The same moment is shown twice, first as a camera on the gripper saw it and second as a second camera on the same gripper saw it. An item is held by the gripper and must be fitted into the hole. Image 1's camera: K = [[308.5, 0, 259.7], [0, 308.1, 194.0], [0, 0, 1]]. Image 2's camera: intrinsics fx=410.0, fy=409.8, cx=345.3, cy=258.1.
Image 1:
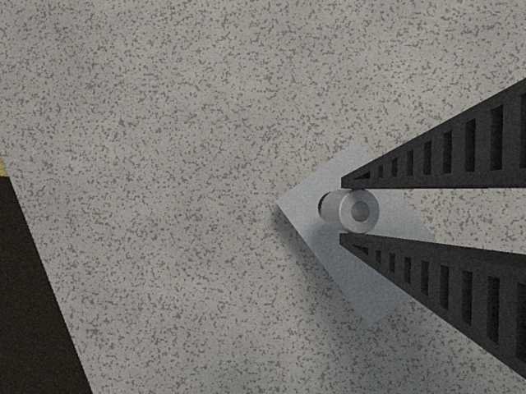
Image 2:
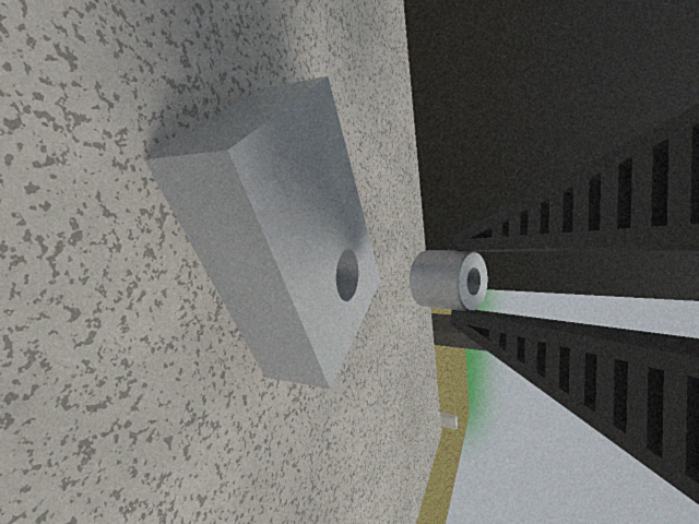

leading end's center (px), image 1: x=339, y=209
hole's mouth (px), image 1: x=335, y=208
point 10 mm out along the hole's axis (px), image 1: x=338, y=208
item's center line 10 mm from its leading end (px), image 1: x=351, y=210
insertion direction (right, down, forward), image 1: [0.10, 0.02, 0.99]
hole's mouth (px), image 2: x=347, y=275
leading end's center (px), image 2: x=426, y=278
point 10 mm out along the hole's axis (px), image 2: x=375, y=276
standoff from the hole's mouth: 2.7 cm
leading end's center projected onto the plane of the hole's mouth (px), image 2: x=350, y=275
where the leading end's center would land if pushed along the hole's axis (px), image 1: x=331, y=208
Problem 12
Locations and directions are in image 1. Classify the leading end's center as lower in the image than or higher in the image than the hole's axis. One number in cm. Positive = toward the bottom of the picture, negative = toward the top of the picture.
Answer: 0.0
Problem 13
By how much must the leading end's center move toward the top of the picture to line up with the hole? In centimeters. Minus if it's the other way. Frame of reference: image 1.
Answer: 0.0
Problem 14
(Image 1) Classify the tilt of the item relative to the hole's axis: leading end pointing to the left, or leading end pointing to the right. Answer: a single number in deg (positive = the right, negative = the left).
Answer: -20
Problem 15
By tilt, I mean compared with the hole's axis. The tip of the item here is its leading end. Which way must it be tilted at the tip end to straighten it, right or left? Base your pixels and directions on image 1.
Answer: right
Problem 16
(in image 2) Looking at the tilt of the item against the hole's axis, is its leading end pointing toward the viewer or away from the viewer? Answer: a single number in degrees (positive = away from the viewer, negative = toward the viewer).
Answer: 20
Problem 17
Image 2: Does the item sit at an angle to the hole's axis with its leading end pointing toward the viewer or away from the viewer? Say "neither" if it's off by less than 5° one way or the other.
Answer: away
